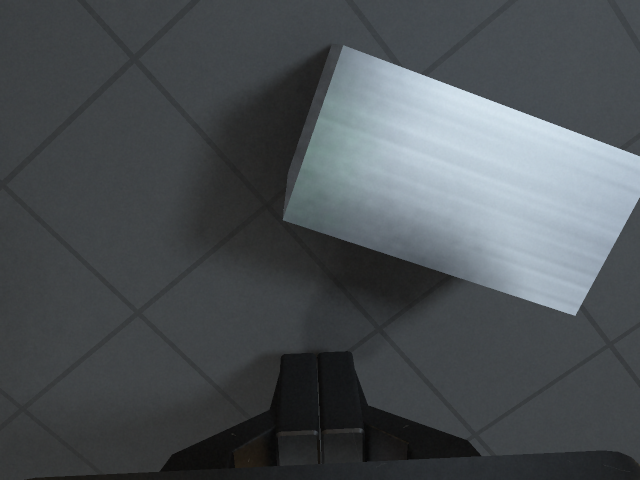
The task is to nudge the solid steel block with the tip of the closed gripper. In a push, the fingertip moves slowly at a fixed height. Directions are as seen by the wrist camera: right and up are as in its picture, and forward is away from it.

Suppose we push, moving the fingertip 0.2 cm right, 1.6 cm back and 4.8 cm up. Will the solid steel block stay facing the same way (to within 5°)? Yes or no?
No

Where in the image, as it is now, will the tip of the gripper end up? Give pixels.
(329, 151)

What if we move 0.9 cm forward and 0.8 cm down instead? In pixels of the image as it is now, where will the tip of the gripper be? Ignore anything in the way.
(317, 404)

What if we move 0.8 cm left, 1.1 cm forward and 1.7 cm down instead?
(282, 439)
